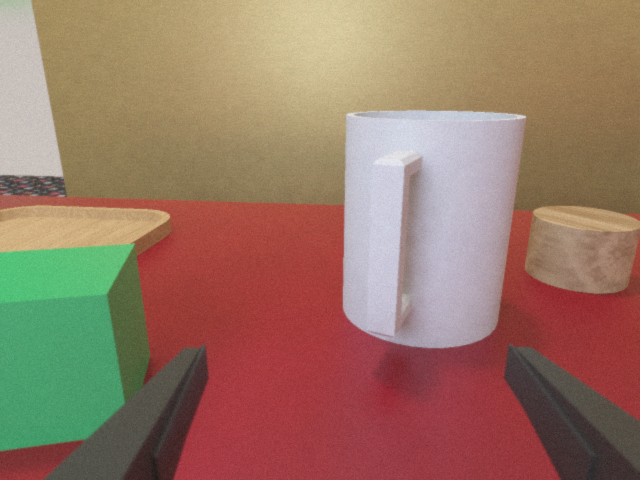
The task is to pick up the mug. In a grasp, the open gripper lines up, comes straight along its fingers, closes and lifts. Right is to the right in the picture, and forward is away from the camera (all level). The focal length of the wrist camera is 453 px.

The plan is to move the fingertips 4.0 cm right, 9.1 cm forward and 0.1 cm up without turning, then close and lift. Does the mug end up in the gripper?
Yes
